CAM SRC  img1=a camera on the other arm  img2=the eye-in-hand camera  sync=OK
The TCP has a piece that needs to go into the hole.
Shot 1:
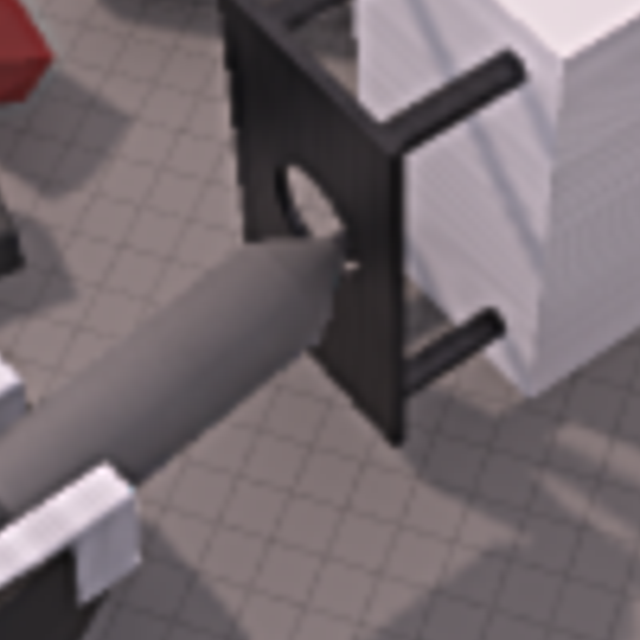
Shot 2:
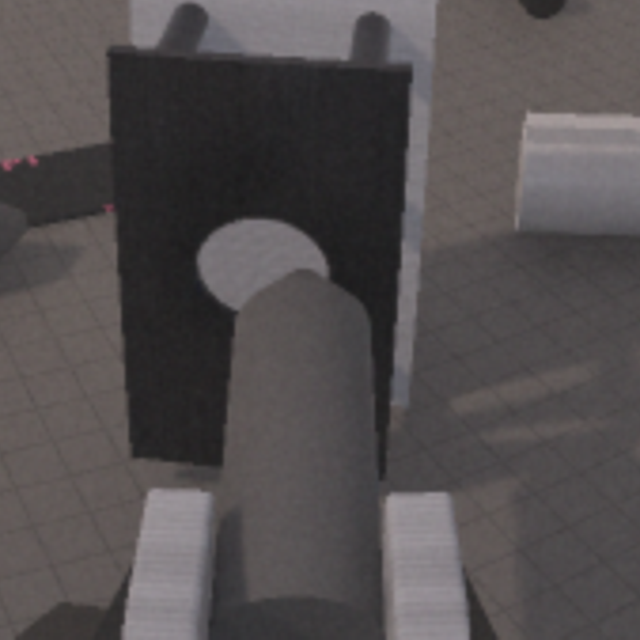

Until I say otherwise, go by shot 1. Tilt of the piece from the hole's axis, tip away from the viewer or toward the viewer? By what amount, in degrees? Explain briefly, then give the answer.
If it were straight, the piece would be seen about 70° from end-on
It's seen about 70° from end-on
Its back end leans 70 - 70 = 0°
Answer: 0°

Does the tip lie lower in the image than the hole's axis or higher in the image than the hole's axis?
Lower

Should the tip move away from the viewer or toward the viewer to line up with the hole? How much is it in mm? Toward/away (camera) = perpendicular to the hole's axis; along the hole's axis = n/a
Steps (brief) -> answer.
Shot 1: tip at [334, 249], hole at [313, 223]
Shot 2: tip at [303, 280], hole at [261, 276]
Let g be the gap along the axis, d the offset away from shot 1's camera, and s the offset downward in shot 1
s ≈ 4.4 mm
In shot 1 it looks -0.6 mm out along the axis: 0.94 g + 0.34 d = -0.6
In shot 2 it looks -0.6 mm out along the axis: 0.59 g + 0.75 d + 0.3 s = -0.6
Solving: g = 0.4 mm, d = -2.9 mm
Answer: Away, 2.9 mm

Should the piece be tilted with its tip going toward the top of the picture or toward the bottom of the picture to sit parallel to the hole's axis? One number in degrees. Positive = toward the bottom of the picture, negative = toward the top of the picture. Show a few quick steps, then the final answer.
Tip at [334, 249]
50 mm back along its center line: [32, 489]
If it were straight, that would be at [5, 452]
The difference has a component of 45.9 px toward the bottom of the picture
At about 8.2 px/mm, that's 45.9 / 8.2 = 5.6 mm
Its back end leans asin(5.6 / 50) = 6° that way, so its tip points toward the top of the picture
Answer: 6
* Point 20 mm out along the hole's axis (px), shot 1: [187, 300]
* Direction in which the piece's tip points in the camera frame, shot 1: [0.74, -0.61, 0.29]
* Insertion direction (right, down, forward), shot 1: [0.80, -0.51, 0.30]
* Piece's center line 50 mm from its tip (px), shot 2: [297, 603]
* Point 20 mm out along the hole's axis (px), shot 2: [237, 376]
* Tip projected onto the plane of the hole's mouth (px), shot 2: [303, 278]
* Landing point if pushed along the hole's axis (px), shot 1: [337, 248]

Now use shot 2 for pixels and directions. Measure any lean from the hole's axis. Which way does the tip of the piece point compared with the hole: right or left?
Left

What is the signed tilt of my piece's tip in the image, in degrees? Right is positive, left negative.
-6°
